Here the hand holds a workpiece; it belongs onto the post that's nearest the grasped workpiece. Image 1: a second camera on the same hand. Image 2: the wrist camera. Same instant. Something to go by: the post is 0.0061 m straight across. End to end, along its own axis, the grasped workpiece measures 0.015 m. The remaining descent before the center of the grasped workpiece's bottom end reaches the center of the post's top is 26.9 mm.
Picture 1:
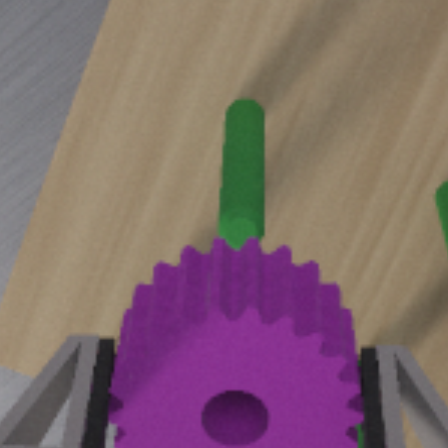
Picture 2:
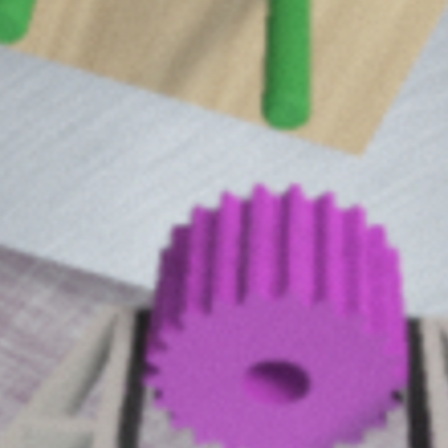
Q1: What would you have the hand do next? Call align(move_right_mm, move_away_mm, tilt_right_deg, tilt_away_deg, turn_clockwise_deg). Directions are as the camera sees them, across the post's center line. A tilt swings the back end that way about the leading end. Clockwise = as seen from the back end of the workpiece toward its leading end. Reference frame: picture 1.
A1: align(-0.1, 0.0, 0, 0, 0)
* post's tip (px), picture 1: (241,232)
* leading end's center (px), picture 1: (237,341)
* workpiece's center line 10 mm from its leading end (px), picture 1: (236,391)
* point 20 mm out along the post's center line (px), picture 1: (238,310)
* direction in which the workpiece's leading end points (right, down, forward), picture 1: [0.04, -0.48, 0.88]
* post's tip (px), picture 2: (285,116)
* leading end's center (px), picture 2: (279,275)
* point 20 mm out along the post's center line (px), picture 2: (282,230)
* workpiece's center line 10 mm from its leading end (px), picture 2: (277,344)
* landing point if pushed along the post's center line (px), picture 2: (285,116)
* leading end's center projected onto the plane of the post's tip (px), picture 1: (241,232)
